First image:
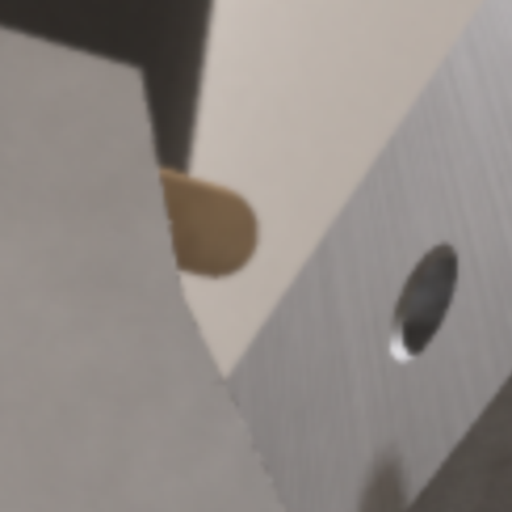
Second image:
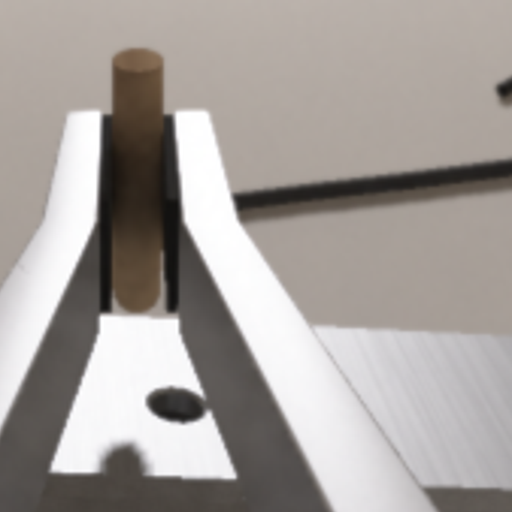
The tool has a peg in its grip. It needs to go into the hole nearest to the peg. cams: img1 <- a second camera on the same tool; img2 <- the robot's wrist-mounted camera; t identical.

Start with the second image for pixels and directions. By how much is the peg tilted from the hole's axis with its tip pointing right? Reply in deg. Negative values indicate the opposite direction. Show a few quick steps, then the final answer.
Tip at (136,308)
30 mm back along its center line: (137,119)
If it were straight, that would be at (158,107)
The difference has a component of 18.3 px left
At about 7.4 px/mm, that's 18.3 / 7.4 = 2.5 mm
Its rear end leans asin(2.5 / 30) = 5° that way, so its tip points right
Answer: 5

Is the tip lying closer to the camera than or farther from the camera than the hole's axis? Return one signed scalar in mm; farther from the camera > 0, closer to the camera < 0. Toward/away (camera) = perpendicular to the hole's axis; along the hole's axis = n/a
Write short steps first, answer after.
The second image: tip at (136,308), hole at (176,404)
The first image: tip at (253,243), hole at (423,301)
Let g be the gap along the axis, d the offset away from the second image's camera, and s the offset to the right in the second image
s ≈ -7.0 mm
In the second image it looks 11.7 mm out along the axis: 0.84 g + 0.54 d + 0.01 s = 11.7
In the first image it looks 1.5 mm across the axis (down is positive): -0.62 d - 0.79 s = 1.5
Solving: g = 9.8 mm, d = 6.5 mm
Answer: 6.5

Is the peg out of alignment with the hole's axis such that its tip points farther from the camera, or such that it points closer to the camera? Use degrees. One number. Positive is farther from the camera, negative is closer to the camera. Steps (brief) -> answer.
Tip at (136,308)
30 mm back along its center line: (137,119)
If it were straight, that would be at (158,107)
The difference has a component of 11.7 px closer to the camera
At about 2.7 px/mm, that's 11.7 / 2.7 = 4.3 mm
Its rear end leans asin(4.3 / 30) = 8° that way, so its tip points farther from the camera
Answer: 8
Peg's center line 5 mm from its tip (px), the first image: (191,225)
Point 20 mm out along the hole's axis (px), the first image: (168,180)
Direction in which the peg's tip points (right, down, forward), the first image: [0.94, 0.29, 0.17]
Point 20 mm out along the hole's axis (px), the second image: (192,269)
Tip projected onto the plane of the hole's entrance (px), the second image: (130,371)
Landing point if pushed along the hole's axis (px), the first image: (369,298)
